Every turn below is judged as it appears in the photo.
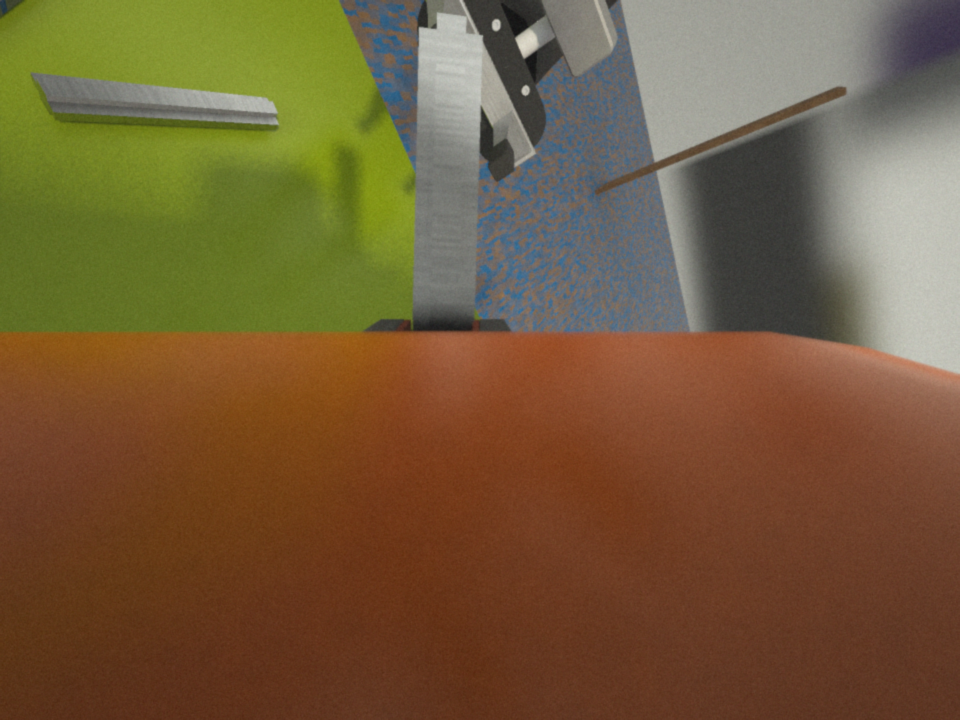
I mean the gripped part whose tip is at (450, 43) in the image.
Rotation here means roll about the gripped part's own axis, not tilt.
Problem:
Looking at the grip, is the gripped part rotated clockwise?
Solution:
yes
